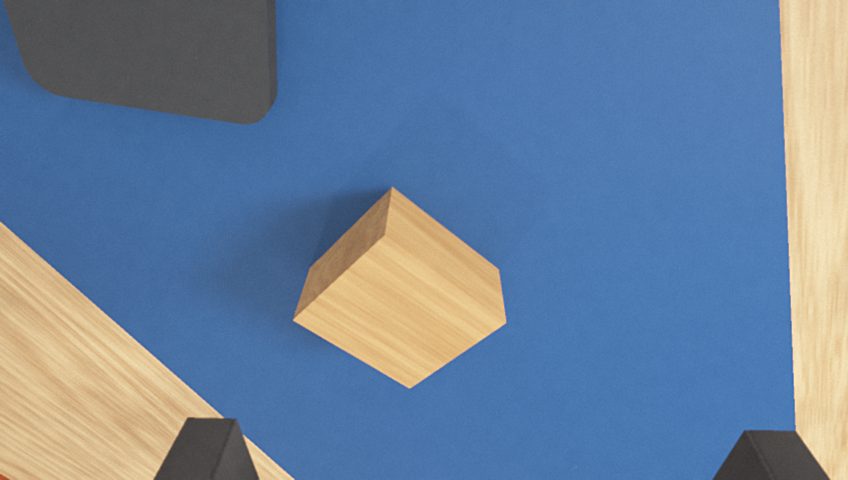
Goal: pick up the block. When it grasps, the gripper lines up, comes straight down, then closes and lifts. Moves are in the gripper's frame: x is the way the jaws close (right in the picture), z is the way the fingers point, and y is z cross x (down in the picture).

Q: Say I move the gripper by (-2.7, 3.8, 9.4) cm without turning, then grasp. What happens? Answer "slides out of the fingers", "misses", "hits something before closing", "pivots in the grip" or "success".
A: success

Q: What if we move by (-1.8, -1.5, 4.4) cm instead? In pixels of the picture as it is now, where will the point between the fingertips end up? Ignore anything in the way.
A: (405, 260)

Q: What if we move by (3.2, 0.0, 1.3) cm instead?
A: (624, 403)
